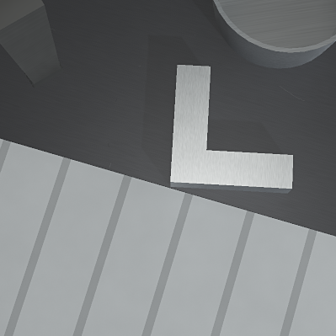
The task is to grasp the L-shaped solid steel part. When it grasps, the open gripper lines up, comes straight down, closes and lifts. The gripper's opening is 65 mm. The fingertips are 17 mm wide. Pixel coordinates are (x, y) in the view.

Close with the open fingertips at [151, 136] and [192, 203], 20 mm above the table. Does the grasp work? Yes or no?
No
